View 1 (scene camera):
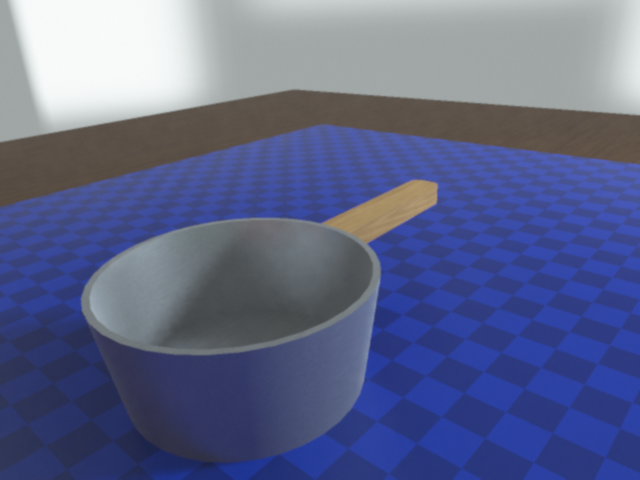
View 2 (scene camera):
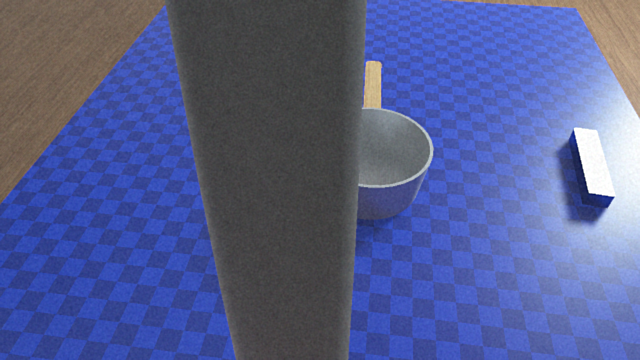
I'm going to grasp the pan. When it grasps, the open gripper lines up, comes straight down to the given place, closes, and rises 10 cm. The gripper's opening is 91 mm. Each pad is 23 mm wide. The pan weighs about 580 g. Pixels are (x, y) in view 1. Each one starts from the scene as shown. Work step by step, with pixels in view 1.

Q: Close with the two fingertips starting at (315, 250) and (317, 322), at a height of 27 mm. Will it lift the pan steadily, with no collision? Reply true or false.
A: Way in: clear.
The fingers overlap it by 35 mm from their tips.
Width at the pads: 25 mm
Once gripped, the pads press on it about 10° from head-on.
Weight: about 580 g
Center of mass: (254, 328), 62 mm horizontally from the middle of where it's gripped
That's more twist than the pads can resist.
Answer: false

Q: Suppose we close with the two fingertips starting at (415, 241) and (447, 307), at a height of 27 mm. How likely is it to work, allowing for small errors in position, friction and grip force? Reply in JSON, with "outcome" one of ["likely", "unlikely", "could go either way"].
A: Way in: a finger hits the pan at (400, 200).
Answer: {"outcome": "unlikely"}
